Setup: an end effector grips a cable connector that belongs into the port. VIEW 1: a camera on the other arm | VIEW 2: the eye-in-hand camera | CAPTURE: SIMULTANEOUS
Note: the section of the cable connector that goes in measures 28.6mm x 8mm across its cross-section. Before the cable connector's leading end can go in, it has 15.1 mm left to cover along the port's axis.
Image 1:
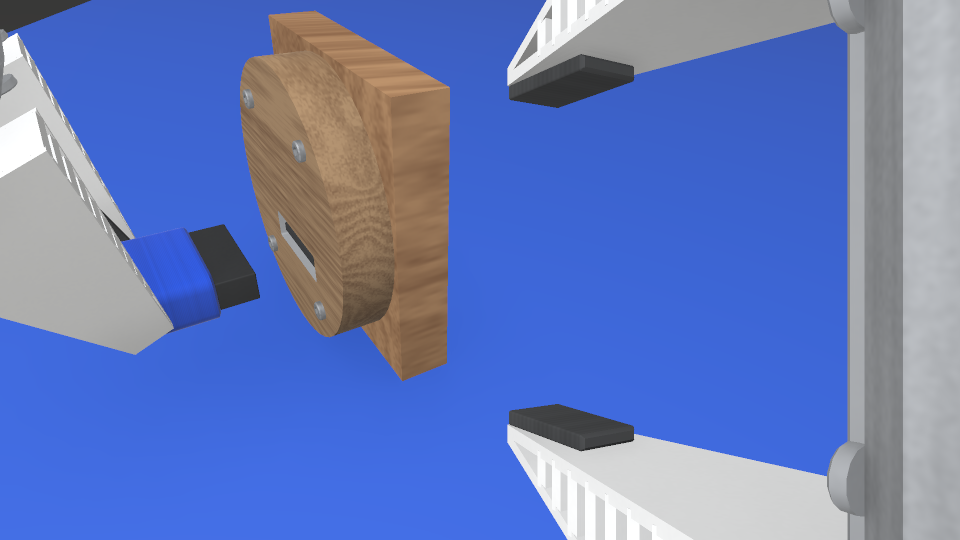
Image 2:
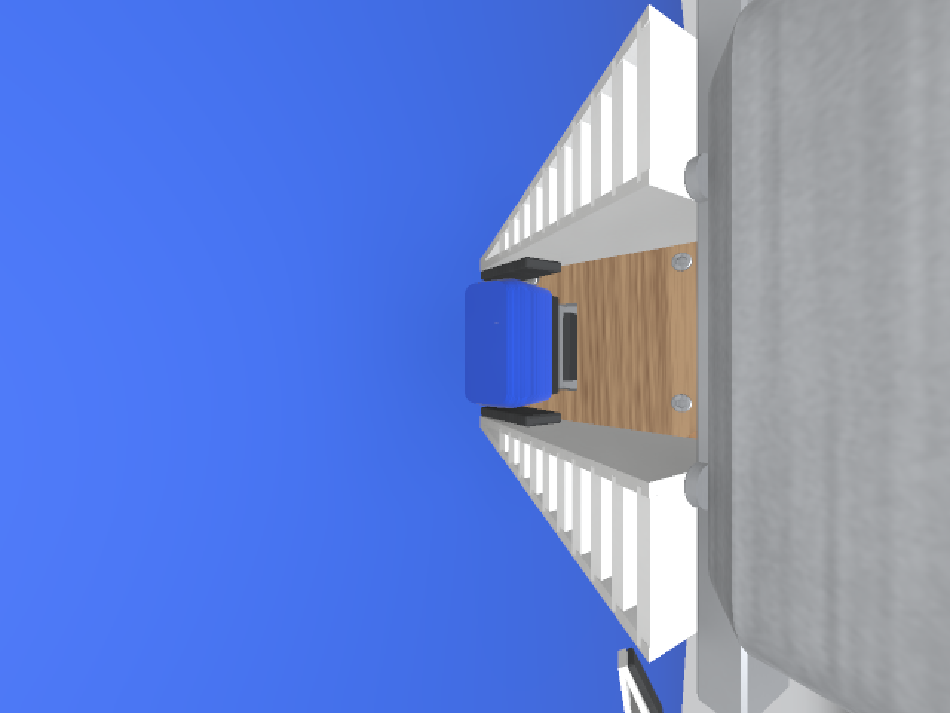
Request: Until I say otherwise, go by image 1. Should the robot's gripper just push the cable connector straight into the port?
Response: Yes. It's lined up and straight, so guide it straight in.
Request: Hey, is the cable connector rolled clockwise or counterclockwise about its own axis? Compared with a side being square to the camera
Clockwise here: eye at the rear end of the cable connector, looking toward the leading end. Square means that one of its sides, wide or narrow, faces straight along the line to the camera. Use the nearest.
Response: clockwise
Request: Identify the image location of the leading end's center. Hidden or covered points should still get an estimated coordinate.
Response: [241, 259]
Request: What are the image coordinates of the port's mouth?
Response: [296, 244]
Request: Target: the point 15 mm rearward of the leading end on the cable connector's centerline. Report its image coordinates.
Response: [182, 275]
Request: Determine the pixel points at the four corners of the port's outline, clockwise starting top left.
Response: [277, 209], [313, 256], [316, 282], [281, 234]
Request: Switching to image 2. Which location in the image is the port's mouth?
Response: [565, 346]
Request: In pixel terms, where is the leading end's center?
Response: [546, 345]
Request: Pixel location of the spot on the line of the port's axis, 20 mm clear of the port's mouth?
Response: [539, 345]
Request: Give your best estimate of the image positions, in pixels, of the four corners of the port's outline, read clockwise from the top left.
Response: [553, 304], [577, 302], [577, 390], [553, 389]
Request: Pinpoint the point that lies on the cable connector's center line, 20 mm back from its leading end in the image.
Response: [515, 344]
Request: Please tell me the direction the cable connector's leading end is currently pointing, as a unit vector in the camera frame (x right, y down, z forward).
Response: [0.58, 0.00, 0.81]
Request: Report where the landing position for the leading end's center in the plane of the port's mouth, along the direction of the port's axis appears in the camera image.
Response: [565, 346]
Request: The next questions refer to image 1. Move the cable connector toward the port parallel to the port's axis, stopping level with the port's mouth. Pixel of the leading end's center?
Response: [296, 244]
